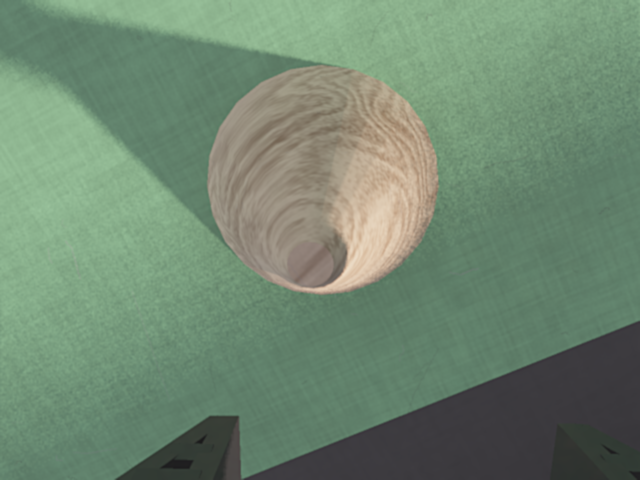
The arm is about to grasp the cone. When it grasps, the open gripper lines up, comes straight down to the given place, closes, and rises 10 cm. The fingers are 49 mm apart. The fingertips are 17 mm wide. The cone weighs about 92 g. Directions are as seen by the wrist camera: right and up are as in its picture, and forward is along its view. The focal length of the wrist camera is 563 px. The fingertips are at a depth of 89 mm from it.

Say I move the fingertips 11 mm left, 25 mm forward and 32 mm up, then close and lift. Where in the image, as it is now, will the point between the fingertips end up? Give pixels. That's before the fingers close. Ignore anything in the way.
(325, 257)

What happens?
It's held firmly, and lifts cleanly.
